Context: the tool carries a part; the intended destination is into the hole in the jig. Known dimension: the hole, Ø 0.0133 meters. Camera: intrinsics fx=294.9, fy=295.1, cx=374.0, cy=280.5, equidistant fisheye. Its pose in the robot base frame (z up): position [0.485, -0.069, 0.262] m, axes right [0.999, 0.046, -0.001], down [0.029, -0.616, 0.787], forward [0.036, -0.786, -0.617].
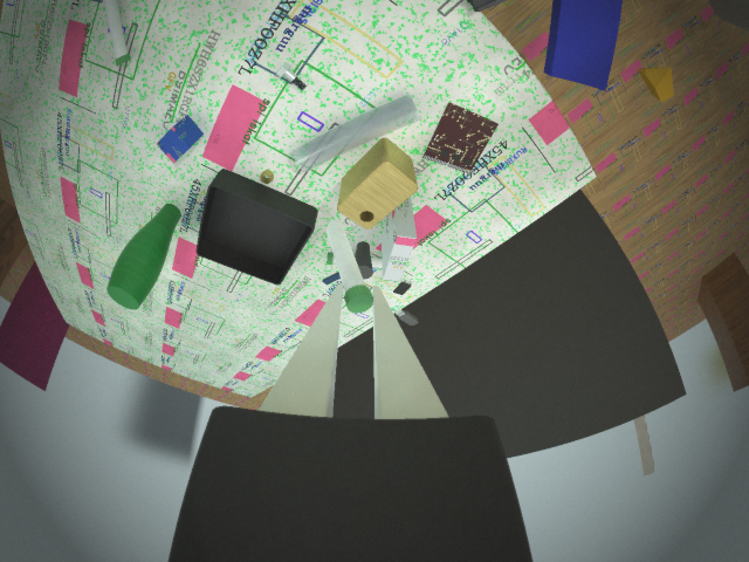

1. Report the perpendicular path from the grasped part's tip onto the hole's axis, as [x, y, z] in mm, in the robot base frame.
[26.6, -27.3, 0.0]
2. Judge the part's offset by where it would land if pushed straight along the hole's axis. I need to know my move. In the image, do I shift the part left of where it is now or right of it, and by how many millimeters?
Right of it, 29 mm
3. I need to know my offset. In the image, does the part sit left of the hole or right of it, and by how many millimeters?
Left of it, 29 mm
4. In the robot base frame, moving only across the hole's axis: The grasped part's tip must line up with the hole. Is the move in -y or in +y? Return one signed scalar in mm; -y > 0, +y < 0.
27
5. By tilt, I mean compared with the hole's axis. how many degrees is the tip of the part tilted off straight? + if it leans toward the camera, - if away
-8.0°
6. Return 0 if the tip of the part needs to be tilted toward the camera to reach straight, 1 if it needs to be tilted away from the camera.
0
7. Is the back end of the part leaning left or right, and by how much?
Right, 16.0°
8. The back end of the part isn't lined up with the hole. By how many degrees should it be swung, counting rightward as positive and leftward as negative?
-16.0°
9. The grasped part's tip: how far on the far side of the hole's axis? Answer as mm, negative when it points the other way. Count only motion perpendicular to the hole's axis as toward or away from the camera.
-25
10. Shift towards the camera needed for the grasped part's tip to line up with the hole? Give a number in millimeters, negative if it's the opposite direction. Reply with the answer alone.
-25
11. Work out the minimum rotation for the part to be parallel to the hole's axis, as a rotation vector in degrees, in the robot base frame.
[6, -17, 0]
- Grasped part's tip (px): (332, 221)
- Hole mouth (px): (366, 216)
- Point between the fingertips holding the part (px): (358, 287)
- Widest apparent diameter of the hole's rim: 14 px
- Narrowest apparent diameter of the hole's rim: 11 px
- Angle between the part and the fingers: 20.3°
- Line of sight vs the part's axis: 34.6°
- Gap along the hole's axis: 40 mm
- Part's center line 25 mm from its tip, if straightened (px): (328, 243)
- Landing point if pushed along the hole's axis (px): (336, 191)
